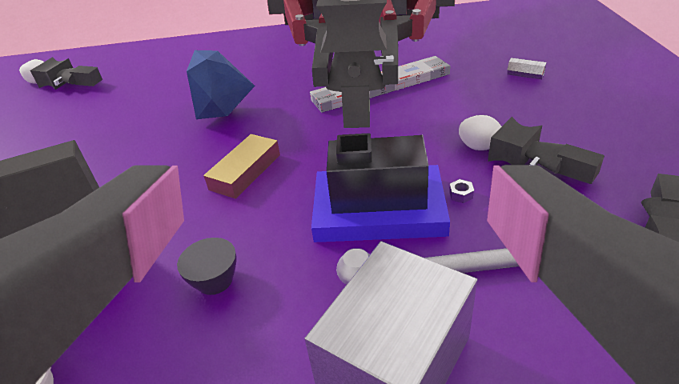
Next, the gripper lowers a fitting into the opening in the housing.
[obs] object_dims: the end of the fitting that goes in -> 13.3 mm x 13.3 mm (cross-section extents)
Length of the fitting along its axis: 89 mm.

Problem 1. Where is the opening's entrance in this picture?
[353, 143]

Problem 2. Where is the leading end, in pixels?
[357, 121]

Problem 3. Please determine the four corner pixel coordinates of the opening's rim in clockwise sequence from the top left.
[340, 136], [367, 134], [367, 150], [339, 152]

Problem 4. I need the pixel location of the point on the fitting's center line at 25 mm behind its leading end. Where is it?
[355, 76]

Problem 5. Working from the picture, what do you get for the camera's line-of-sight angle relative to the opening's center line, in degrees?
56°

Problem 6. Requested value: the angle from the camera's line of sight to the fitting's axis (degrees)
60°

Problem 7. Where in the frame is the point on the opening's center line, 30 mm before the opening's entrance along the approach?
[349, 93]

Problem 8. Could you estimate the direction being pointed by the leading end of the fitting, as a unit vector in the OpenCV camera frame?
[0.06, 0.78, 0.62]

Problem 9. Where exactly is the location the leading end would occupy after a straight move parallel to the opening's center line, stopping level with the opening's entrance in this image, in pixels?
[359, 147]

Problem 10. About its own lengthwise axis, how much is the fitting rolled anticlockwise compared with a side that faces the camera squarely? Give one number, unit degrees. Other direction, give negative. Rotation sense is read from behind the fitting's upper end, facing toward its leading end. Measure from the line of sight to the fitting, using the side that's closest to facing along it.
-2

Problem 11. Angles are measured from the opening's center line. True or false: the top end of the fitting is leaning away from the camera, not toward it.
True

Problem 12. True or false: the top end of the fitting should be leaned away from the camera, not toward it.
False

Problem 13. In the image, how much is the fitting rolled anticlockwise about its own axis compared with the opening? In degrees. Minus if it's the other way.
-1

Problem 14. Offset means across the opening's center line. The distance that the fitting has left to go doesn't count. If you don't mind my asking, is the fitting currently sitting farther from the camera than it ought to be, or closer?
closer

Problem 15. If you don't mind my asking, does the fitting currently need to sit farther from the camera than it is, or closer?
farther

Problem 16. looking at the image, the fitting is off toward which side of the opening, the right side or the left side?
the right side

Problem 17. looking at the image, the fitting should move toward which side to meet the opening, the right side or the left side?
the left side

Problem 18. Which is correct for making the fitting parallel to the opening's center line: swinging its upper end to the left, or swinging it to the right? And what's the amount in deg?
Left, 2°

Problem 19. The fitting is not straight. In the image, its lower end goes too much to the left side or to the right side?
left

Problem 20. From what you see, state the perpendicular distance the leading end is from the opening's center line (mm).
5.5 mm
